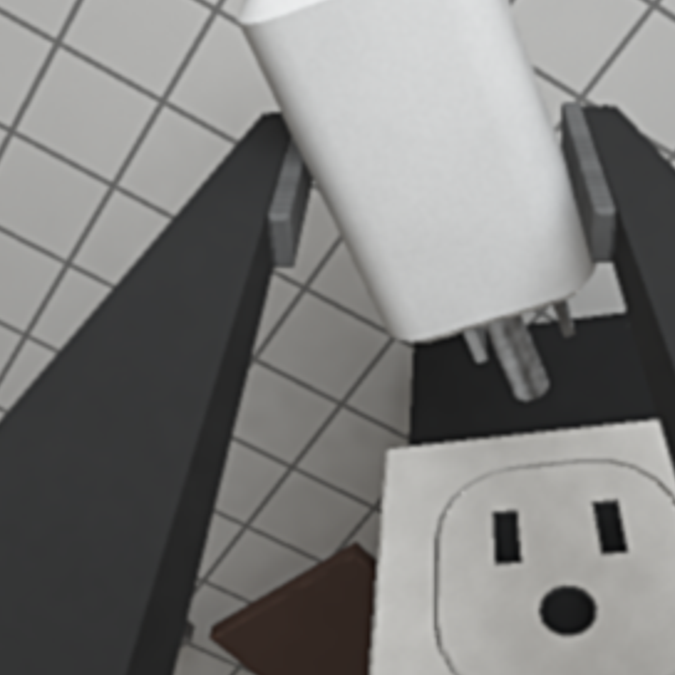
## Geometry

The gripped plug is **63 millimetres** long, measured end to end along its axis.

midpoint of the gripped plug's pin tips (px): [528, 360]
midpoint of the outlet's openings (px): [562, 566]
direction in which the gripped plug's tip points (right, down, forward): [0.36, 0.85, 0.38]
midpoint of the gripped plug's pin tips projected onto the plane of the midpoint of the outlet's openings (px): [537, 421]

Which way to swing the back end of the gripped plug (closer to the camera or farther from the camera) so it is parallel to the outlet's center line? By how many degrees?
0 degrees

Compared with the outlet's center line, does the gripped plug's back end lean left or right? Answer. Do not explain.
left

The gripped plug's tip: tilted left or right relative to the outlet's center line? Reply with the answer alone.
right

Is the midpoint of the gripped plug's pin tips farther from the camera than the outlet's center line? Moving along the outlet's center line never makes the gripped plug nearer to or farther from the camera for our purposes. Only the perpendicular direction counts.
yes

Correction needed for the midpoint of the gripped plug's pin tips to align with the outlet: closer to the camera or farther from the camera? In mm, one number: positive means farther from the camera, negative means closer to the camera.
-24
